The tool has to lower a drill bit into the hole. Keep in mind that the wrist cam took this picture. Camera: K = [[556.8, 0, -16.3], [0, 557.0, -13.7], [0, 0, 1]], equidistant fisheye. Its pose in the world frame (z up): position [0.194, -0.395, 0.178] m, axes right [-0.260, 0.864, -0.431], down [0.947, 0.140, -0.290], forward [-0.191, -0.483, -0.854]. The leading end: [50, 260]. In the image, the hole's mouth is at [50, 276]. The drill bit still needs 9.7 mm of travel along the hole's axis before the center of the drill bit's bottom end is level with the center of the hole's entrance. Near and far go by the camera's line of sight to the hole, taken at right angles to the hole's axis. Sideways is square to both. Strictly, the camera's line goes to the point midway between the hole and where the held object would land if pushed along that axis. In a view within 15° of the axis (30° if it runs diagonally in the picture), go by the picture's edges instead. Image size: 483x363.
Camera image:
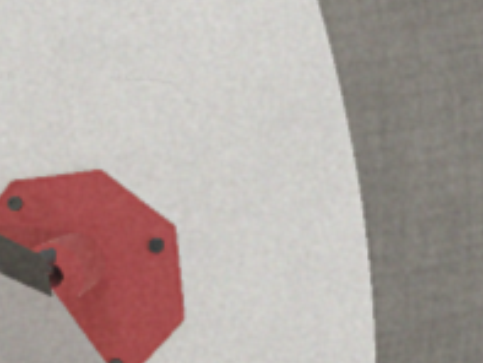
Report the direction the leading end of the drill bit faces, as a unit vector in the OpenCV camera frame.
[0.43, 0.29, 0.85]

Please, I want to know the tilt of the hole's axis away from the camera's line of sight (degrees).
22 degrees

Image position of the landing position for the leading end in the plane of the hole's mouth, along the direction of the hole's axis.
[61, 254]

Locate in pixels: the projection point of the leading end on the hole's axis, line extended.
[38, 282]

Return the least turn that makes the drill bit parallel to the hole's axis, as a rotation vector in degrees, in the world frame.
[0, 0, 0]

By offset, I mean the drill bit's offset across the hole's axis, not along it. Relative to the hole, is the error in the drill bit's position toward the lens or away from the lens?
Toward the lens

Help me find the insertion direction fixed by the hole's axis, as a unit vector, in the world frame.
[0.00, 0.00, -1.00]

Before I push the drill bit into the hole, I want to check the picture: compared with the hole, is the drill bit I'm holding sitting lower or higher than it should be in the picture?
higher

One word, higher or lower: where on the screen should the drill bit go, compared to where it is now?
lower

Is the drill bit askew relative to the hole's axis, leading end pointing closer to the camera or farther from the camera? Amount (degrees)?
Hard to tell from this view: somewhere between 39 degrees closer and 14 degrees farther. A closer look or another angle would help.

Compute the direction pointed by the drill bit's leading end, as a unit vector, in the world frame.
[0.00, 0.00, -1.00]
